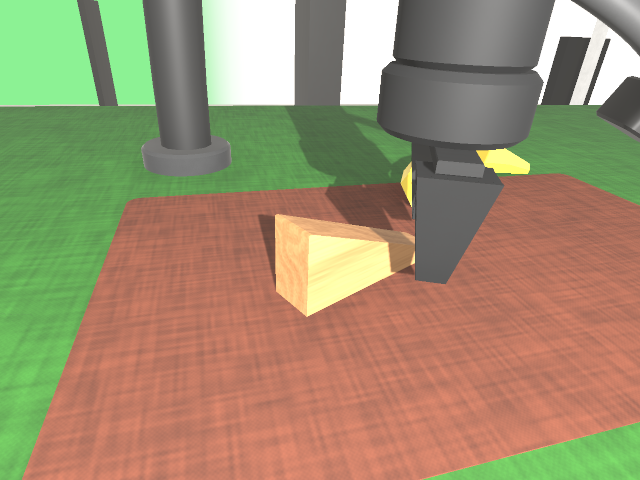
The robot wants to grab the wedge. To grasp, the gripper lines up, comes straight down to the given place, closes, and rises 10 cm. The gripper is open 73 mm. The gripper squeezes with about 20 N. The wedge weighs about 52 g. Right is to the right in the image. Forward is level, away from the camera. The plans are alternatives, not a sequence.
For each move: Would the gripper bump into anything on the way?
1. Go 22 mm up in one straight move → No
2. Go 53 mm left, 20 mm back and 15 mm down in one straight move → Yes
